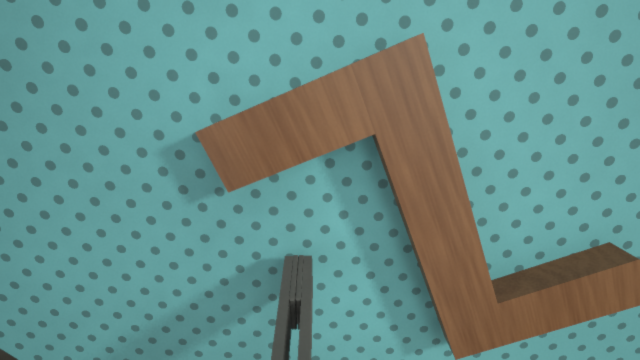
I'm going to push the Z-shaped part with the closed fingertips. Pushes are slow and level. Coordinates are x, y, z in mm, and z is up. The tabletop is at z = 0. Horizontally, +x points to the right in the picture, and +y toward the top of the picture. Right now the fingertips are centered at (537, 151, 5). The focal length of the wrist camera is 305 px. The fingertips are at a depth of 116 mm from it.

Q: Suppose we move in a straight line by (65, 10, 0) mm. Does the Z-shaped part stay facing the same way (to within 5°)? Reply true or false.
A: false
